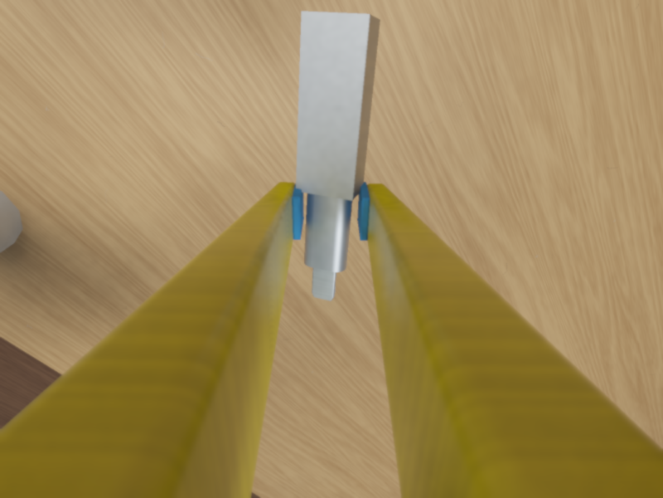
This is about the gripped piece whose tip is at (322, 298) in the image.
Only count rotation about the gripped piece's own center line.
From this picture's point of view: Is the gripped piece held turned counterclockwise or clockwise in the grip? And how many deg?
Clockwise, 17.9°
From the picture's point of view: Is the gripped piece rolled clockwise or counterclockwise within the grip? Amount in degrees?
Clockwise, 17.9°
